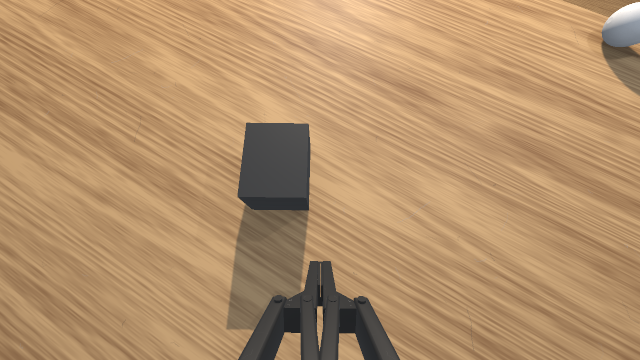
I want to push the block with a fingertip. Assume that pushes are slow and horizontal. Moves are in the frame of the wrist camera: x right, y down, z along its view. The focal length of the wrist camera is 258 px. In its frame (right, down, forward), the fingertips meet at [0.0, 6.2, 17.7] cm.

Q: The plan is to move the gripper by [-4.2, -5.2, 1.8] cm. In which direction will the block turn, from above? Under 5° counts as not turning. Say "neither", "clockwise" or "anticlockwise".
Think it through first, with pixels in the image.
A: The push goes from [320, 271] to [264, 193].
In the image, it goes mostly up.
The center of mass is at [279, 168].
The push's line passes left of the center of mass.
Pushing up, left of the center of mass, turns it clockwise.
Answer: clockwise

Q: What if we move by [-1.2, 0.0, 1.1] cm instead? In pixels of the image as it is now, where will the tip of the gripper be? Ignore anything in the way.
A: [303, 265]

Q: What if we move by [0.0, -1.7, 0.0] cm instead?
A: [320, 245]
